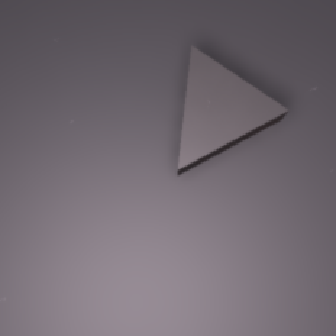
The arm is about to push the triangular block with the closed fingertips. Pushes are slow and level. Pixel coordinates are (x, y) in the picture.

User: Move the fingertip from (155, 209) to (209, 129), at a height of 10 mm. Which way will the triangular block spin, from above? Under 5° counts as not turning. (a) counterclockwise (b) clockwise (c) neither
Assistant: c
